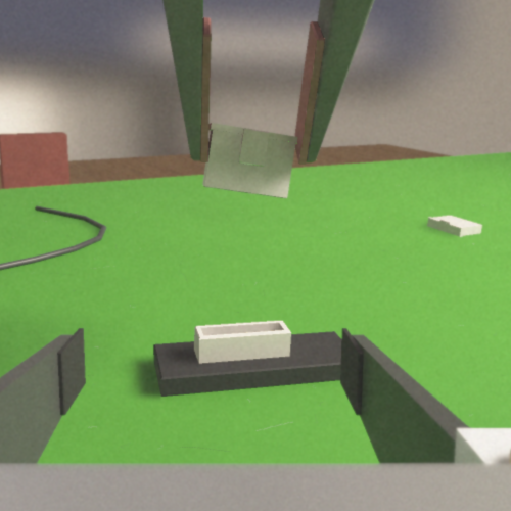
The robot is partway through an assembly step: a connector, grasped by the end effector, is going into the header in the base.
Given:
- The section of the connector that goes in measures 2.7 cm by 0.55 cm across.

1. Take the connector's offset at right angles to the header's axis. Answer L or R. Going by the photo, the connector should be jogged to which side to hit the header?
R

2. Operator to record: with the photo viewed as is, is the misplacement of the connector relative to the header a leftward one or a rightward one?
Leftward

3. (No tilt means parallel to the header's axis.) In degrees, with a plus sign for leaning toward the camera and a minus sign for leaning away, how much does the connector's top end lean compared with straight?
-11°

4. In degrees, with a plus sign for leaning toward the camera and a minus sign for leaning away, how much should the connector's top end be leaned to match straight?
+11°

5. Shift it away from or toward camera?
Toward

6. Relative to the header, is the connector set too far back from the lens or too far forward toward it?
Too far back from the lens, 5 mm.

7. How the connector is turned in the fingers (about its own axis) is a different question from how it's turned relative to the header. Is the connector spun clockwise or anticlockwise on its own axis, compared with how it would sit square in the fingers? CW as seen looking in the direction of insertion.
anticlockwise
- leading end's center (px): (244, 192)
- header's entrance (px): (242, 328)
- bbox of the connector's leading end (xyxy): [202, 186, 287, 199]
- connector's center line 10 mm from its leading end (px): (249, 161)
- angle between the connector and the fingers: 34 degrees
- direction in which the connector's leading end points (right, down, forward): [-0.15, 0.98, 0.12]
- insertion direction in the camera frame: [-0.03, 0.95, 0.31]
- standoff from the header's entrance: 46 mm
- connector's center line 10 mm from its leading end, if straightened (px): (245, 161)
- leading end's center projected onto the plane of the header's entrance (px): (239, 322)
